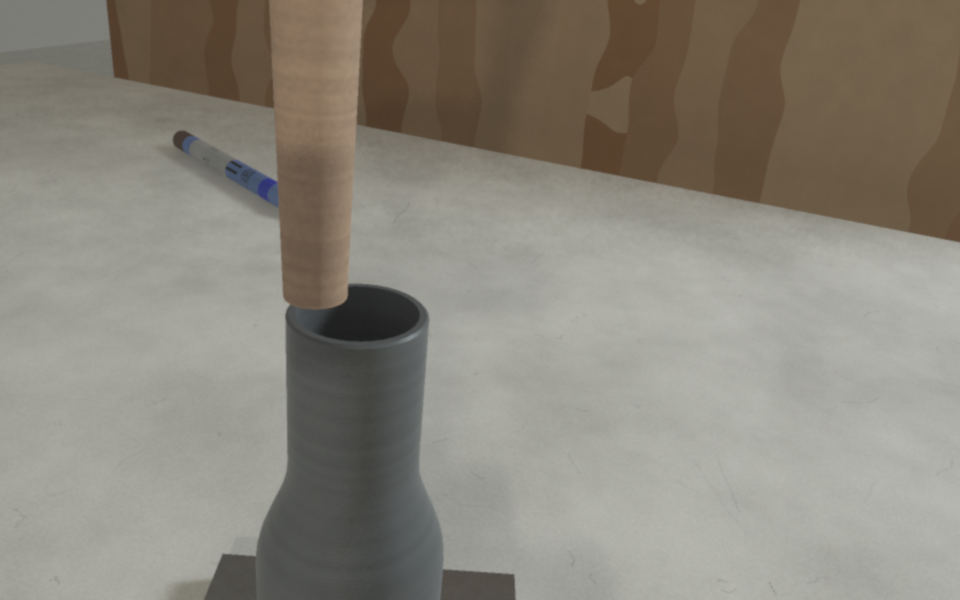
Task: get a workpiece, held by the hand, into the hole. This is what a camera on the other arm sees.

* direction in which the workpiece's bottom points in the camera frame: [-0.09, 0.90, 0.43]
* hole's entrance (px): (358, 312)

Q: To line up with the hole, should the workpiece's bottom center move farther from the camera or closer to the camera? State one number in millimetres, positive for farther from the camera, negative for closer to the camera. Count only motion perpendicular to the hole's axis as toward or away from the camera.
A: 14.0

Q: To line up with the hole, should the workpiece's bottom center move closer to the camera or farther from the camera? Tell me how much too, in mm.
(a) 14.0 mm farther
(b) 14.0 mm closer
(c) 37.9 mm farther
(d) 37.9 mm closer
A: a
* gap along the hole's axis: 9.3 mm
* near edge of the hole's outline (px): (359, 341)
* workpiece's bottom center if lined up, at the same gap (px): (360, 253)
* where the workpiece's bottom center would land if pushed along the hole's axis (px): (315, 360)
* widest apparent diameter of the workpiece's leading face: 64 px
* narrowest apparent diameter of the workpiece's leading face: 27 px

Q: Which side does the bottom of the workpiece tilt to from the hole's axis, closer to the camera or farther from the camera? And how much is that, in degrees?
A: 0°
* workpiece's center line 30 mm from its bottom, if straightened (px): (316, 47)
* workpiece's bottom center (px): (315, 295)
